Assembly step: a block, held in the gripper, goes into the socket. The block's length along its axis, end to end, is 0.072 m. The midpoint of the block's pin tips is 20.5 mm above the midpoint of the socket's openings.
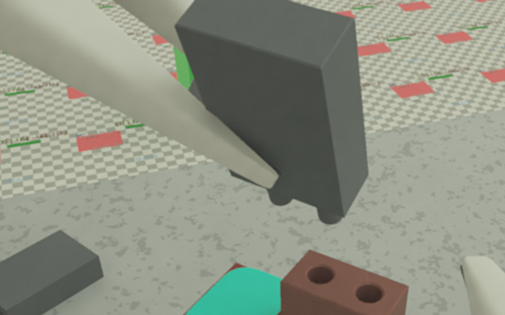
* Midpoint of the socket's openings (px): (344, 283)
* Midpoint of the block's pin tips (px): (306, 205)
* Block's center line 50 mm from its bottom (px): (279, 90)
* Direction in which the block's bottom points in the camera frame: [0.12, 0.49, 0.86]
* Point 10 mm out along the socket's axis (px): (345, 258)
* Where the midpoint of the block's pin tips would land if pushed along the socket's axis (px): (306, 257)
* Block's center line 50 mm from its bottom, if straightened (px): (306, 46)
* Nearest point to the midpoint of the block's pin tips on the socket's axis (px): (346, 230)

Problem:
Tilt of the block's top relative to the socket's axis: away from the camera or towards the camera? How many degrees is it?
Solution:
Towards, 21°

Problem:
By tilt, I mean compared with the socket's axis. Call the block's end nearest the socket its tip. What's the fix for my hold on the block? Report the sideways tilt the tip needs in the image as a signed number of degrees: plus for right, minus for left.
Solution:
-7°

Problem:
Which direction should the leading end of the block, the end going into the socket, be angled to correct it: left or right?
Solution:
left

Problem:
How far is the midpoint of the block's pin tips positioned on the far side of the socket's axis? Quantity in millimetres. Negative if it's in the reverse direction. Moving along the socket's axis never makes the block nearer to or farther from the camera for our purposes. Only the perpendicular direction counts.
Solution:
+11.5

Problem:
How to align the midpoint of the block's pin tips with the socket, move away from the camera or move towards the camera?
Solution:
Towards

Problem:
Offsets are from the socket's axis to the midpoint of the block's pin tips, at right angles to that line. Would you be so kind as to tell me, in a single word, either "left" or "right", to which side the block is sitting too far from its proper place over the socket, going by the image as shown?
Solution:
left

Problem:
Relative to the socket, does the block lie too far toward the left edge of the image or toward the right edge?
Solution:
It lies too far toward the left edge.

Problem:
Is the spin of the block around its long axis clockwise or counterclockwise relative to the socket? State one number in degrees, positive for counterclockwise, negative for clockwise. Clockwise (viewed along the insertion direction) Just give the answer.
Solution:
+1

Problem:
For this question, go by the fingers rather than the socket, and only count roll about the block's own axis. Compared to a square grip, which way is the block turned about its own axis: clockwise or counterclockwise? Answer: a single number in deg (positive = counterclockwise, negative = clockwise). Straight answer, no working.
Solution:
+1
